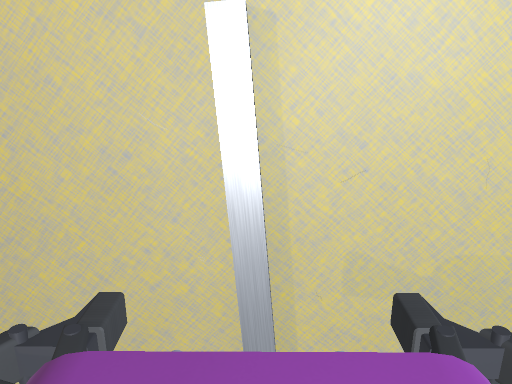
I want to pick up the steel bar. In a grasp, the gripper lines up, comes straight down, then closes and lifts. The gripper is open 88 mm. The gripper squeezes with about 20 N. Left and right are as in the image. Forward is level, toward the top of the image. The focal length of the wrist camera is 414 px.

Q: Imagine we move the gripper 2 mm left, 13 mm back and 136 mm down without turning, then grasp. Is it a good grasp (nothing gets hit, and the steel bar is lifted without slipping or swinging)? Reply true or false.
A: true

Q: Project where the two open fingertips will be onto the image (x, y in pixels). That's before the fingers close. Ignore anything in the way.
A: [187, 207] and [322, 208]

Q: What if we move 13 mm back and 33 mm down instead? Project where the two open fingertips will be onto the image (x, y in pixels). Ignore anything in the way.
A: [153, 291] and [364, 292]
